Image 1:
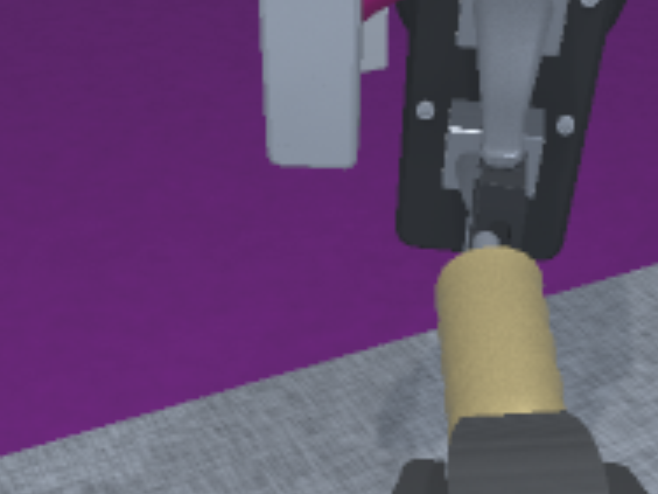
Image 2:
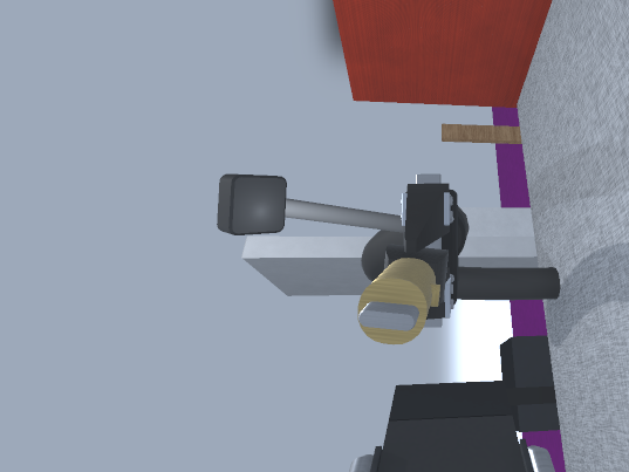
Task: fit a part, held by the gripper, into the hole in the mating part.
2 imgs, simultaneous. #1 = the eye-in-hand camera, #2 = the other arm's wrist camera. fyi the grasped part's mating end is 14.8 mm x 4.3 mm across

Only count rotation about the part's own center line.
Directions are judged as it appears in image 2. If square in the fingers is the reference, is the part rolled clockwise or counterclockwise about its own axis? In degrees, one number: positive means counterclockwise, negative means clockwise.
-7
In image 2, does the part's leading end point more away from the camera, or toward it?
Toward
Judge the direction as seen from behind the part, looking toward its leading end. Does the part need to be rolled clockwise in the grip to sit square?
Yes
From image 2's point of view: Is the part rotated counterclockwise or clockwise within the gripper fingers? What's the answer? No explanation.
Clockwise
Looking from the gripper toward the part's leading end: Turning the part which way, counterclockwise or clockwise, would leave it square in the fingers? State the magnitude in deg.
7° clockwise
